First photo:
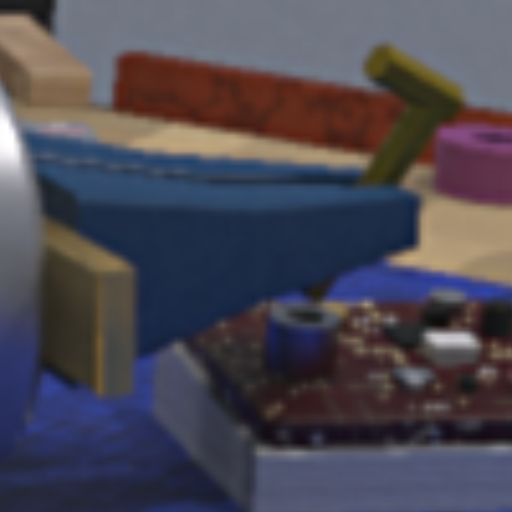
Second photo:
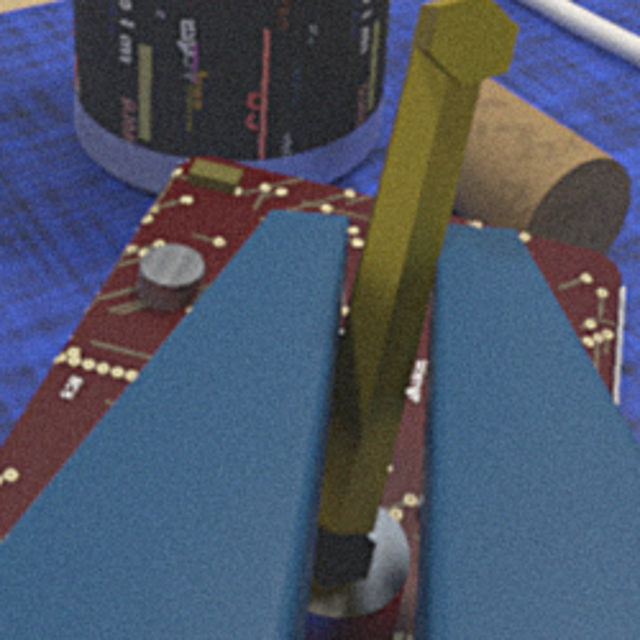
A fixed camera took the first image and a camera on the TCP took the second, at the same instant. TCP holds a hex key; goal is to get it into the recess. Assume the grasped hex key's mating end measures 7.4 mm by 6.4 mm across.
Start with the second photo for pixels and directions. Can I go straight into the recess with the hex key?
No. Swing the hex key's tail end 3° left and 28° to the near side, pivoting on its tip. Twist it 10° clockwise, as seen from its tail end. Move the hex key 0.5 mm right. Then slide it straight in.
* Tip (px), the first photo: x=304, y=294
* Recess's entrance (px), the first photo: x=305, y=315
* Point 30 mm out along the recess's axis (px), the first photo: x=324, y=154
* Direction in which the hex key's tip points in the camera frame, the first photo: [-0.56, 0.83, 0.03]
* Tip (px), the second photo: x=335, y=520
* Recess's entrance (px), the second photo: x=335, y=550
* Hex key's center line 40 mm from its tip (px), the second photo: x=447, y=61
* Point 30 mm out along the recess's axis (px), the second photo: x=389, y=270
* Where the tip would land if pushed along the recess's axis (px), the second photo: x=329, y=552
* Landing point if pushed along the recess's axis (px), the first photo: x=302, y=314
